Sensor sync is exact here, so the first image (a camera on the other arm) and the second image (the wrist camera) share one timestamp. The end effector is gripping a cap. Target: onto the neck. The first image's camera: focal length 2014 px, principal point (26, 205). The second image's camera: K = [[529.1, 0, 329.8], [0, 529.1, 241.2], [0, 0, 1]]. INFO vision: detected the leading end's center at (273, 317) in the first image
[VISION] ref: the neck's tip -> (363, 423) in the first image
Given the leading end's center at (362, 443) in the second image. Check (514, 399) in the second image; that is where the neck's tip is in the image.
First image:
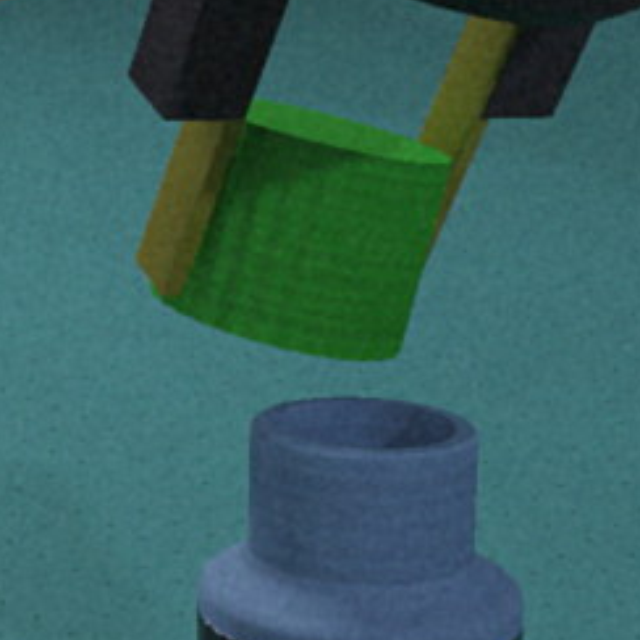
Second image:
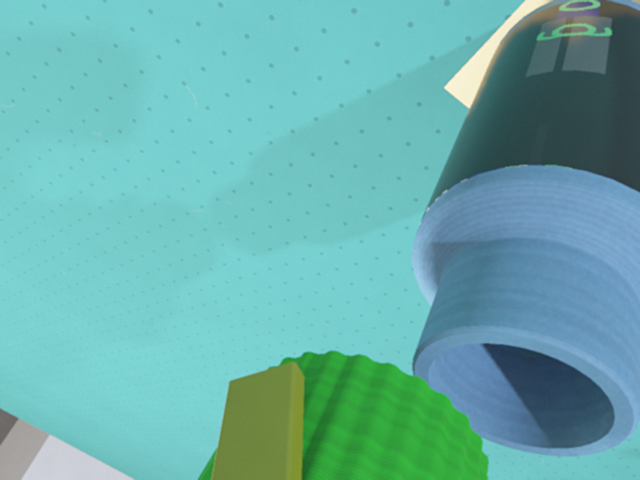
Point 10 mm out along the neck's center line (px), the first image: (365, 355)
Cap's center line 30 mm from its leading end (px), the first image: (323, 127)
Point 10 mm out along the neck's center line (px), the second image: (502, 461)
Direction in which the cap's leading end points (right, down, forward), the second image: [0.33, -0.51, 0.79]
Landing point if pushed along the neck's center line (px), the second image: (385, 384)
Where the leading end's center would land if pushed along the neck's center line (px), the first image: (272, 390)
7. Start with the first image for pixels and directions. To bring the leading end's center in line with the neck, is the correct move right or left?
Right
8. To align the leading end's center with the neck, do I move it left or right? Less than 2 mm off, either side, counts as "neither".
Right
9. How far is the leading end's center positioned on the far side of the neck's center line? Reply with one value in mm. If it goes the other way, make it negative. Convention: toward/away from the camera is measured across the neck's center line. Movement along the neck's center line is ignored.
+17.4
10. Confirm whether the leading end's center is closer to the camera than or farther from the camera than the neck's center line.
Farther
